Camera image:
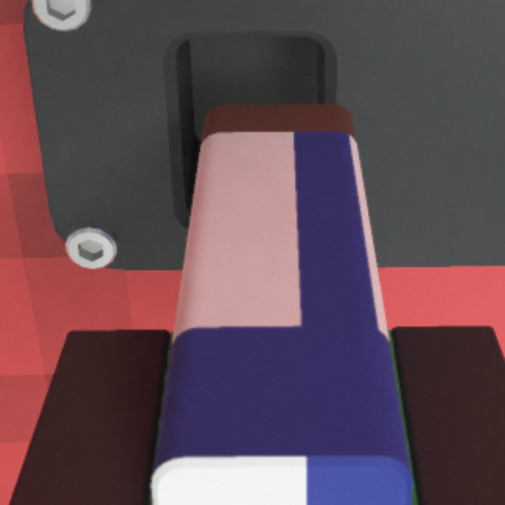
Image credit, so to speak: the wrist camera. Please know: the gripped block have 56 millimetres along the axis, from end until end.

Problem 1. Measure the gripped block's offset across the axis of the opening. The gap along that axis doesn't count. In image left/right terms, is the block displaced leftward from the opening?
No
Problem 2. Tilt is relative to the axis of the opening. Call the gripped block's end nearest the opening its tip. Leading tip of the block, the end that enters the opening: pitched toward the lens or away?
Away
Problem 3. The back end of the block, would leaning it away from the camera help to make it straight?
Yes
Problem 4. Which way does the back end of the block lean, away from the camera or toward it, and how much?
Toward the camera, 4 degrees.
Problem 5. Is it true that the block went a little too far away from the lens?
Yes
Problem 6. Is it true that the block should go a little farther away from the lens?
No
